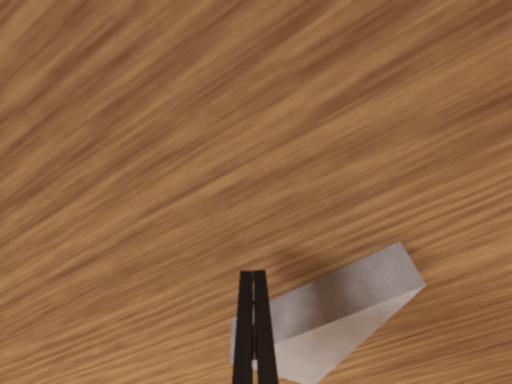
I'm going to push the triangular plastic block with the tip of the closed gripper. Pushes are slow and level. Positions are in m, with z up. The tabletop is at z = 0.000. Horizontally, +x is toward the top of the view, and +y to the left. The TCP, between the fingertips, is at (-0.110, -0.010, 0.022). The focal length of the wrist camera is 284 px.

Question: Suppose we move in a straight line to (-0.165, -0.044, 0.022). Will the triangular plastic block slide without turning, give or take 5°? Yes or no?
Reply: Yes
